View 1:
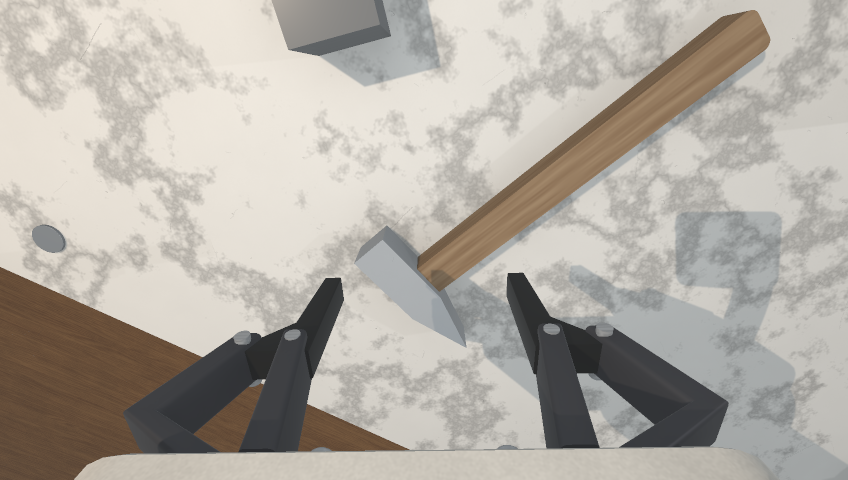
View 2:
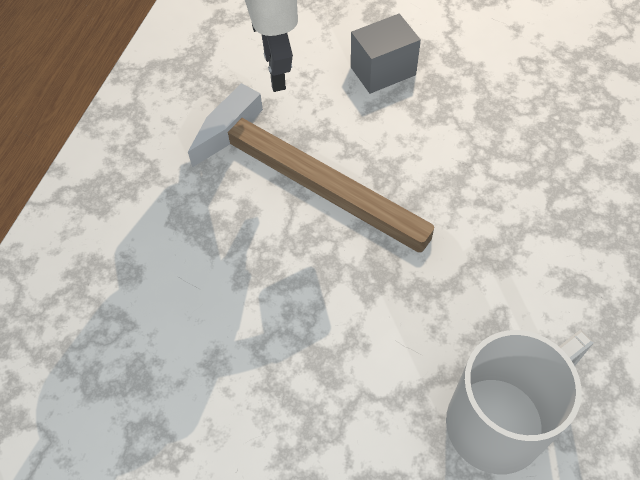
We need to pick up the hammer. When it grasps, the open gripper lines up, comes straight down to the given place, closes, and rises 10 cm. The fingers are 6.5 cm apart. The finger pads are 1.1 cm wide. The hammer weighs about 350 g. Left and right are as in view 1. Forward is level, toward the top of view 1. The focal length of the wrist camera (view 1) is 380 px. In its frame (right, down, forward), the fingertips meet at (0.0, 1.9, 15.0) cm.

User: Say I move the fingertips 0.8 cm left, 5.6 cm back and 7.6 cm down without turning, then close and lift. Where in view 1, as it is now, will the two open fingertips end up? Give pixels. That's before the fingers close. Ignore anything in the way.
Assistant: (363, 304) and (465, 301)

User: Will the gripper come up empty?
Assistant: No.
